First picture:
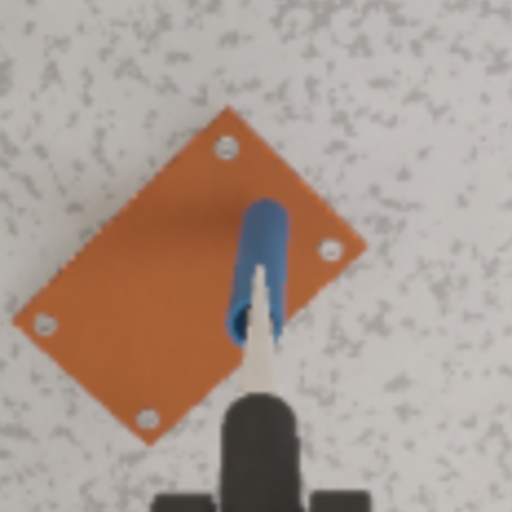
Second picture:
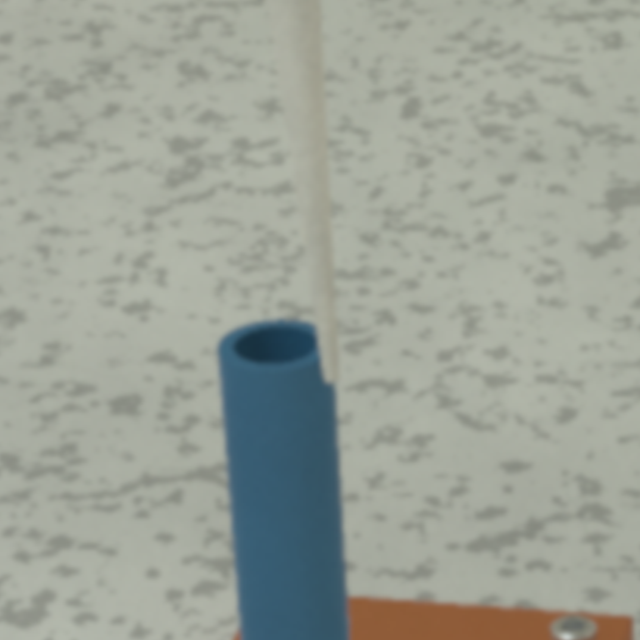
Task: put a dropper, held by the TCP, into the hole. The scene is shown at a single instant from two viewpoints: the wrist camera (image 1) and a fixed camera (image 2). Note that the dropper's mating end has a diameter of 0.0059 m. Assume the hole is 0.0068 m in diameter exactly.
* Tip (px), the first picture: x=259, y=268
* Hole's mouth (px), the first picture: x=254, y=324
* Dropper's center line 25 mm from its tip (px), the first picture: x=259, y=330
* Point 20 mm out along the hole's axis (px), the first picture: x=249, y=373
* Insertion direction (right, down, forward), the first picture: [-0.07, -0.26, 0.96]
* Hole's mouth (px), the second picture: x=275, y=345
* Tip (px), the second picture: x=331, y=378
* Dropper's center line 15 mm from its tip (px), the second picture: x=313, y=198
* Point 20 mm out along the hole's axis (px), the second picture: x=259, y=107
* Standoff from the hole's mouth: 1.3 mm
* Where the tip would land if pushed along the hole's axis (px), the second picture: x=332, y=393
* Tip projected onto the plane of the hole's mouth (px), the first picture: x=260, y=266
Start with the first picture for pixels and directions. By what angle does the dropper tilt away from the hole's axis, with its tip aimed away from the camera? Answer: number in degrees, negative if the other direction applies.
-0.9
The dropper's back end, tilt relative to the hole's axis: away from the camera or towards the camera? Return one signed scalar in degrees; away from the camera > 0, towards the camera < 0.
0.9
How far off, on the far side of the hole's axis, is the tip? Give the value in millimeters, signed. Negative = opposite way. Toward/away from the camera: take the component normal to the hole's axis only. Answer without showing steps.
-10.0
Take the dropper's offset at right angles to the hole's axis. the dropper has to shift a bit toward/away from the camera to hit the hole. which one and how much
away, 10.0 mm
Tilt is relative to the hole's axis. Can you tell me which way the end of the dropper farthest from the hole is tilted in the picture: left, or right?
Right
